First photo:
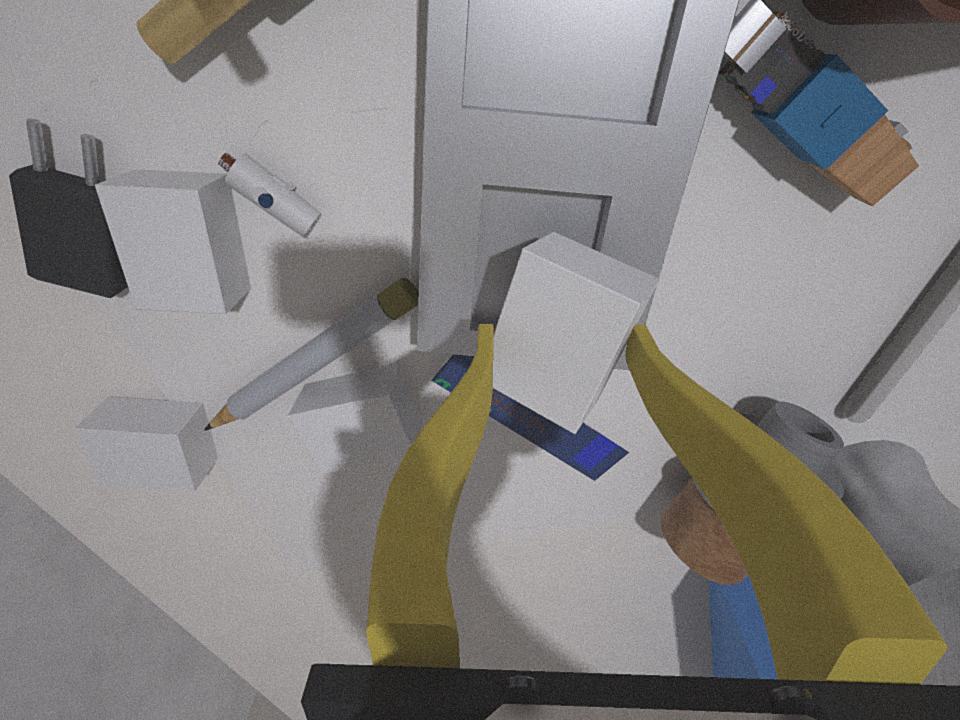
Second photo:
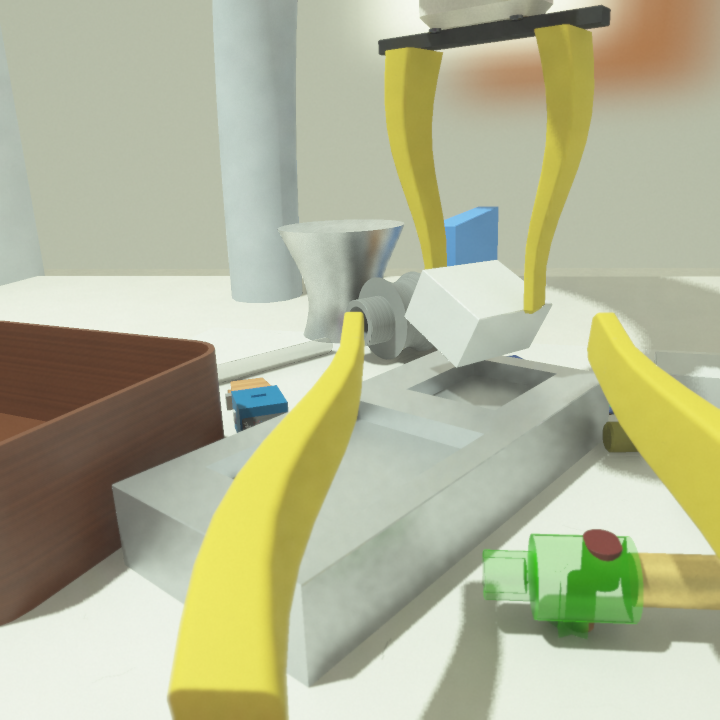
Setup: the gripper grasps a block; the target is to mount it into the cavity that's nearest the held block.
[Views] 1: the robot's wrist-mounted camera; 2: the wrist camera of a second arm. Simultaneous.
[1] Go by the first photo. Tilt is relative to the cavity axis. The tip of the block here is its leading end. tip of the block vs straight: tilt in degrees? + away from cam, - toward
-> +13°

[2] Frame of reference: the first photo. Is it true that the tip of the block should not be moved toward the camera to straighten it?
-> No

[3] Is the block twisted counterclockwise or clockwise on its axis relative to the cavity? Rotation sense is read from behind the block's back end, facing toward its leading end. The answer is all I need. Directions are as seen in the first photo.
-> clockwise

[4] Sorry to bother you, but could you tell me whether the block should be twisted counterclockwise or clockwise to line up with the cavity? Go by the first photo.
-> Counterclockwise

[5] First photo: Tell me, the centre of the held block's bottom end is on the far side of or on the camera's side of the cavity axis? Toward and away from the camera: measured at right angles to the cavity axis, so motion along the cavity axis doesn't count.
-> far side

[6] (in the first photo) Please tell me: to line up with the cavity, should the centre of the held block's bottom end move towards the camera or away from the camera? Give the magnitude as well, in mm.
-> 14.4 mm towards

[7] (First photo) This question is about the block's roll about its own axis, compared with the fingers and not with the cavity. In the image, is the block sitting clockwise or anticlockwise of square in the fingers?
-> clockwise

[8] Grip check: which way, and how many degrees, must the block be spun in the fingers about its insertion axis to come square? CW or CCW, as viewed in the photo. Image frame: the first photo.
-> CCW 18°

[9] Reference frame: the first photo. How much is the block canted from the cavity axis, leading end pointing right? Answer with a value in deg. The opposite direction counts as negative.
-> 24
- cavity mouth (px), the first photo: [535, 268]
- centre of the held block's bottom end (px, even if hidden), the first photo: [577, 319]
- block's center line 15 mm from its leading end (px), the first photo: [561, 334]
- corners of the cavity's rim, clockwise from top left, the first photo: [482, 184], [612, 196], [581, 340], [469, 330]
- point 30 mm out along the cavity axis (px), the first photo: [541, 305]
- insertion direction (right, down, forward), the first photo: [0.05, -0.53, 0.85]
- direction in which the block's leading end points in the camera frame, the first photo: [0.49, -0.39, 0.78]
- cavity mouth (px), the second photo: [483, 381]
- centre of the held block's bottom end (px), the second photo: [467, 333]
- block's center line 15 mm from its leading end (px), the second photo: [479, 306]
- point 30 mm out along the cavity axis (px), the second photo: [484, 314]
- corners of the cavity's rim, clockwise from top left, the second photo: [406, 389], [474, 358], [557, 373], [494, 410]
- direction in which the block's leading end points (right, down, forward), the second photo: [-0.27, 0.76, 0.58]
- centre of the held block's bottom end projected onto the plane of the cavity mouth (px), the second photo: [466, 369]
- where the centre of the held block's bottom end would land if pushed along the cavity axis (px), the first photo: [571, 297]

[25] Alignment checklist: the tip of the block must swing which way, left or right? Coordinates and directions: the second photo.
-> right
